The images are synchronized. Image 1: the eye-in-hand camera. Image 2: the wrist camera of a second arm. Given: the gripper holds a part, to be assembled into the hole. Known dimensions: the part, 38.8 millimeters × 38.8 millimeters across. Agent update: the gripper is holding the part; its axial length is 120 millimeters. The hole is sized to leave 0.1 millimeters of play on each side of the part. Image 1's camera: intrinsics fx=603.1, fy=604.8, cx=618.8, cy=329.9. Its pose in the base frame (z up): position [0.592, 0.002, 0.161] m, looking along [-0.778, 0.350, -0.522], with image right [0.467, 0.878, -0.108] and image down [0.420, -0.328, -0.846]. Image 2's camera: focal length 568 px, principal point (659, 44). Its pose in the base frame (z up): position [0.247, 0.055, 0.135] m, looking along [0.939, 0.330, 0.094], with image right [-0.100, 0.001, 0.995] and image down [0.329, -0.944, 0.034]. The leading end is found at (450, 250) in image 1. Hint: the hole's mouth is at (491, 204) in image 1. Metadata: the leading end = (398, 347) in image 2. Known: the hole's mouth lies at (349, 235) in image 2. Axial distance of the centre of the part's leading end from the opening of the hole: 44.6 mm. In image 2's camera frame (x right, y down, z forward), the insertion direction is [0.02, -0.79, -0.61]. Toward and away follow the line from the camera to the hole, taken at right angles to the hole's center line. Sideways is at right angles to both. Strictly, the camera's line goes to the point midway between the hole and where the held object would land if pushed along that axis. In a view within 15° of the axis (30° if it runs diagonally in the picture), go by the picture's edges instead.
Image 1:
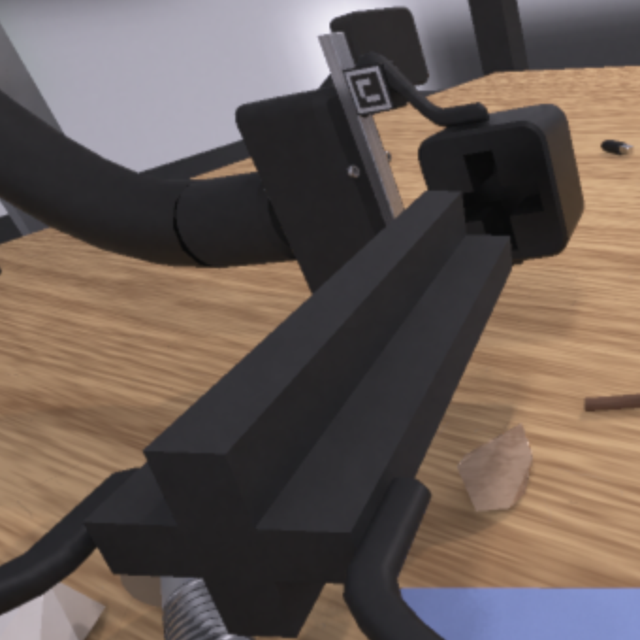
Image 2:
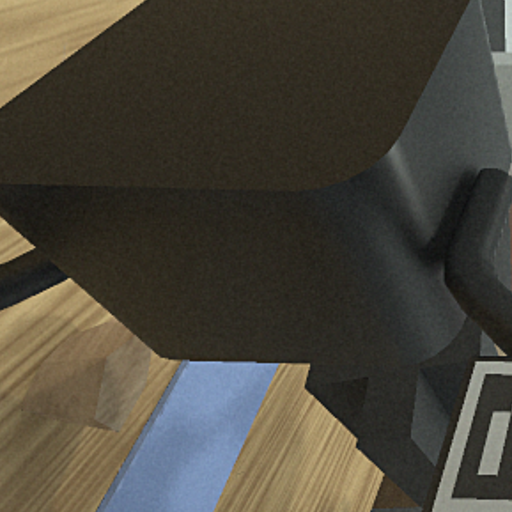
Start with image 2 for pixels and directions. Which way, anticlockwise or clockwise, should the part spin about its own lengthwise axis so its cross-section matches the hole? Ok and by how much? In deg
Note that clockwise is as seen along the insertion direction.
anticlockwise, 11 deg

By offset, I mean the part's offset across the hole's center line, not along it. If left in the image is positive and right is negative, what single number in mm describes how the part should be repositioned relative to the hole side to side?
-2.2 mm

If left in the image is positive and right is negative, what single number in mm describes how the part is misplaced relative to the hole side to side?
+2.2 mm

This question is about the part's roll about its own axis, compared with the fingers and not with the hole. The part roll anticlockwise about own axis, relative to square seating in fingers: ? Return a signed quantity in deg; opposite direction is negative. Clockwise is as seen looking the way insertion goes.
0

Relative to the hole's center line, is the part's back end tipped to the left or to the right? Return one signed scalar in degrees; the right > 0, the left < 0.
+1

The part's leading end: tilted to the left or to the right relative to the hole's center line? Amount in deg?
left, 1 deg

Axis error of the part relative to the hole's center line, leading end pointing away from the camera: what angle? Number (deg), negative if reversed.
-4

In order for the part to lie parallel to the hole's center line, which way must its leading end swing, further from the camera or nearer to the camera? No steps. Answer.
further
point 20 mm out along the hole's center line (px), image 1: (475, 220)
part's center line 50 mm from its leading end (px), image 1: (395, 326)
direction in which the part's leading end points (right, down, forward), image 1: [0.03, -0.49, 0.87]
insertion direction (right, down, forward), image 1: [0.10, -0.47, 0.88]
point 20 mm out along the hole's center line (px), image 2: (379, 289)
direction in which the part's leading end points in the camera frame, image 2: [0.04, -0.75, -0.66]
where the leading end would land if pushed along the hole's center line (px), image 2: (336, 239)
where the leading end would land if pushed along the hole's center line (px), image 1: (490, 209)

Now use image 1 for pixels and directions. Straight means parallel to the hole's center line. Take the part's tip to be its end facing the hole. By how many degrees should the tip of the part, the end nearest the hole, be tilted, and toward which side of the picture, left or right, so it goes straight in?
4° to the right

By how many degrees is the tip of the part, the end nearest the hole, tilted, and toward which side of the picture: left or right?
4° to the left

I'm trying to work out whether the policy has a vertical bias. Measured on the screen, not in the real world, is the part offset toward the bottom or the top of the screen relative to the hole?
Bottom

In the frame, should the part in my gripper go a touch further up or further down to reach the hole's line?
up
